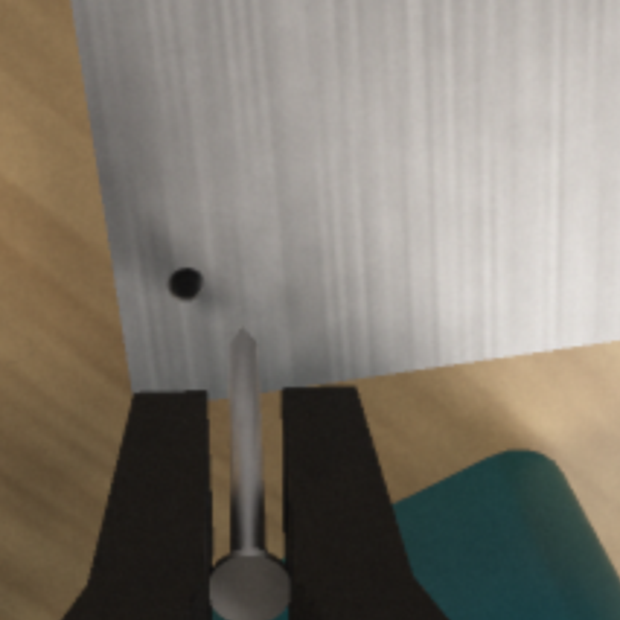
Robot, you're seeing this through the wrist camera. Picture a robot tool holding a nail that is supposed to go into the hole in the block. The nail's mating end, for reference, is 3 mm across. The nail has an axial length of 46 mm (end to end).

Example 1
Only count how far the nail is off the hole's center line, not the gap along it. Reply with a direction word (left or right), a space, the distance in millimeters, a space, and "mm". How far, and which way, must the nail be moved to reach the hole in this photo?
left 4.6 mm

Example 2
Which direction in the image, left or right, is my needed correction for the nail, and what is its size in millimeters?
Left, 4.6 mm

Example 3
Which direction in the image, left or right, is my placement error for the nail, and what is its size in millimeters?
Right, 4.6 mm

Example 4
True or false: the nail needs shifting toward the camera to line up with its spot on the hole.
True

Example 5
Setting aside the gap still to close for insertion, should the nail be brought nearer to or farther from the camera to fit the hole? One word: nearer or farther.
nearer

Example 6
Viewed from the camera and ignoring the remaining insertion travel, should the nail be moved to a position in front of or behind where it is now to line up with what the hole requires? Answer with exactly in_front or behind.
in_front

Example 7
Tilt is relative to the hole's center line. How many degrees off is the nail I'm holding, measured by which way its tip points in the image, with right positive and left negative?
6°

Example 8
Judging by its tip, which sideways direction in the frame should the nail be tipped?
Left

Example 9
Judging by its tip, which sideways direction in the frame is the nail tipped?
Right
